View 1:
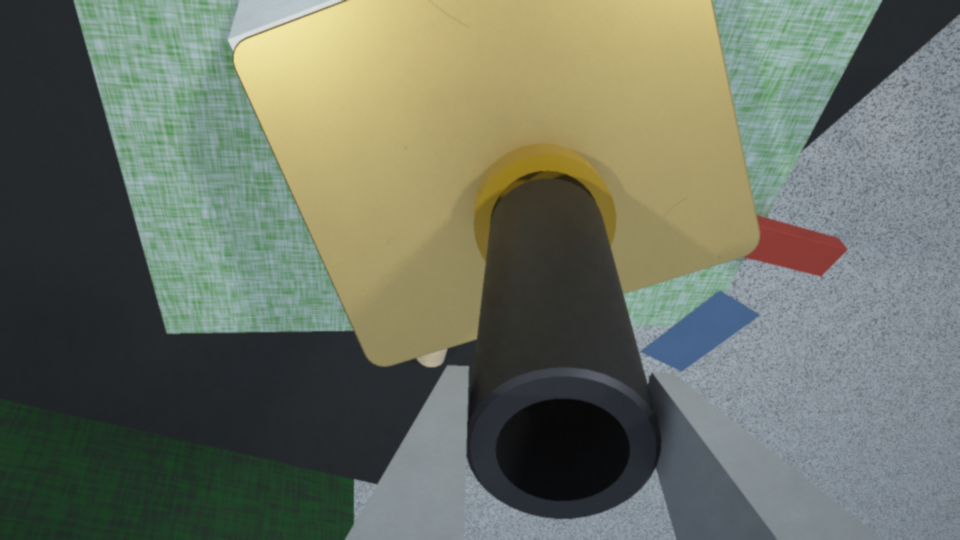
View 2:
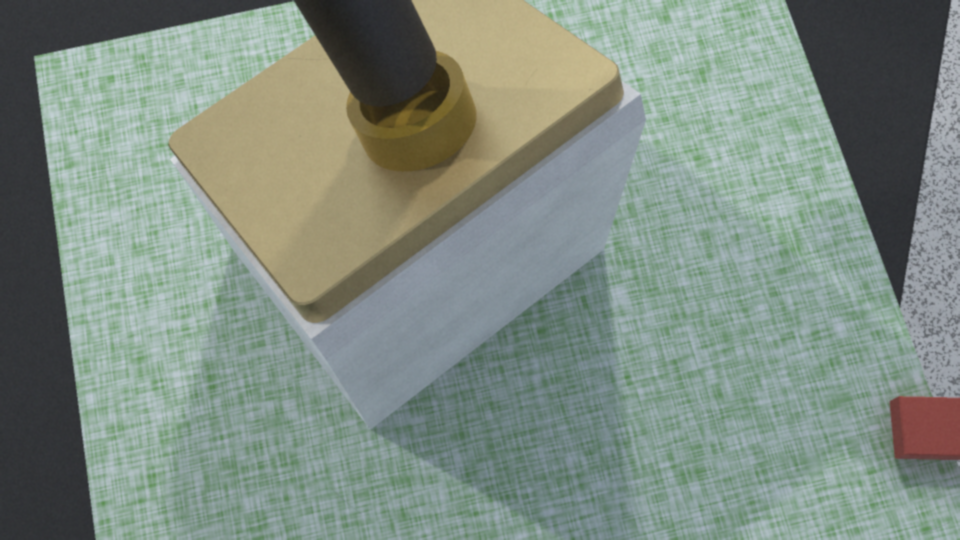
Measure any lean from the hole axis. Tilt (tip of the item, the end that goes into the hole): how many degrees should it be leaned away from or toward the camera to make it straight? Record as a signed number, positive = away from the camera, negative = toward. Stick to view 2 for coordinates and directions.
-6°

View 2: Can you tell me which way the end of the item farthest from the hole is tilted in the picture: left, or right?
Left

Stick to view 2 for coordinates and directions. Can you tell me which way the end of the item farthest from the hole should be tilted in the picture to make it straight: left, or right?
Right

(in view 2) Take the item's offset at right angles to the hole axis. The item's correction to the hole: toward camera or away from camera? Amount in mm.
Toward camera, 1 mm.
